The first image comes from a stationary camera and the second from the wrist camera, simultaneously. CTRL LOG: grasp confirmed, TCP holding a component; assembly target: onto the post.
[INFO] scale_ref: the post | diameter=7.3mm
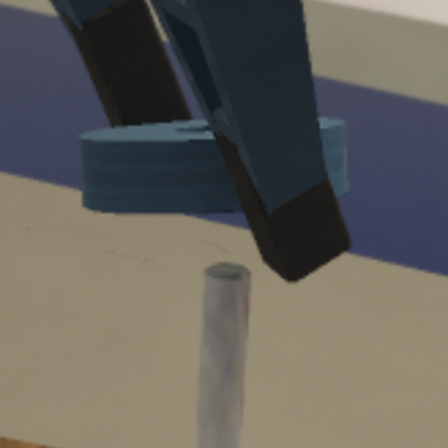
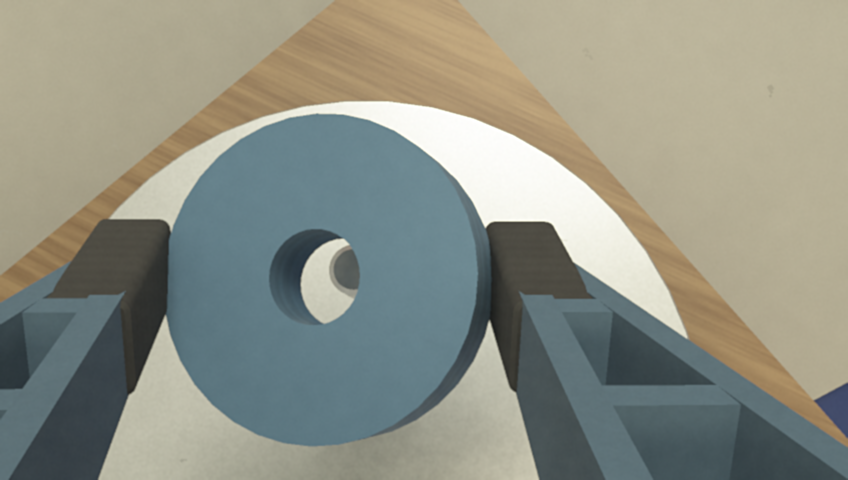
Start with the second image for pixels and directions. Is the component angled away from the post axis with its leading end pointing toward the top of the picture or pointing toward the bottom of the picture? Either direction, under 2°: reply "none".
none

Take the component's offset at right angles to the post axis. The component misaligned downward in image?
Yes

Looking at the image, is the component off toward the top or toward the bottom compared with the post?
It's off toward the bottom of the image.

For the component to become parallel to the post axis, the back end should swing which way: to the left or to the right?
Right

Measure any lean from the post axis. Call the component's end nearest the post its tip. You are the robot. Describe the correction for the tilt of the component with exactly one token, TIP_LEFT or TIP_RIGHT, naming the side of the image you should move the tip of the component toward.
TIP_LEFT
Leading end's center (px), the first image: x=214, y=198
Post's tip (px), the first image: x=227, y=268
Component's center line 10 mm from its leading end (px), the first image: x=211, y=132
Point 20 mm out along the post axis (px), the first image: x=234, y=140
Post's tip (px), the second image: x=353, y=269
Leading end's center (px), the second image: x=342, y=283
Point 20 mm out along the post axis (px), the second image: x=332, y=252
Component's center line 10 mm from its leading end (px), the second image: x=315, y=277
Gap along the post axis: 0.0113 m
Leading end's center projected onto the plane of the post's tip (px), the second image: x=354, y=290
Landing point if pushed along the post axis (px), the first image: x=211, y=270

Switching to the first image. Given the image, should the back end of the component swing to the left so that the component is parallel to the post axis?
No
